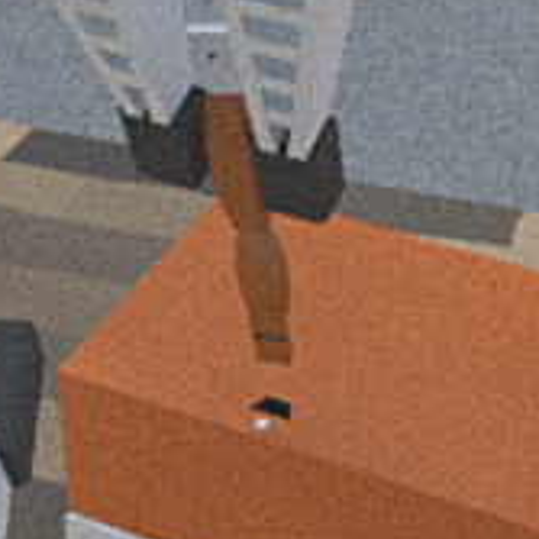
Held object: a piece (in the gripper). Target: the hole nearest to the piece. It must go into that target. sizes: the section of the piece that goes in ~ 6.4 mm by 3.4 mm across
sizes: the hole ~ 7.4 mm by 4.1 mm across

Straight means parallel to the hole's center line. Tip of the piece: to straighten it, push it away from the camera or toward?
Away

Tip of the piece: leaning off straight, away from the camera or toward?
Toward

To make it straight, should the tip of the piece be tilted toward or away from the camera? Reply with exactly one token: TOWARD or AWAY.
AWAY

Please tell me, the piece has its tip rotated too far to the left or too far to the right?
Too far to the right.

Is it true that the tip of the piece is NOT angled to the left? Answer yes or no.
yes

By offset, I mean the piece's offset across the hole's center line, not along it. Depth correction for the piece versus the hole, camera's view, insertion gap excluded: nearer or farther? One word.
nearer

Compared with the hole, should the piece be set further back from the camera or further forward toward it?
Further forward

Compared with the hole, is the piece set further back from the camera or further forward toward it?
Further back
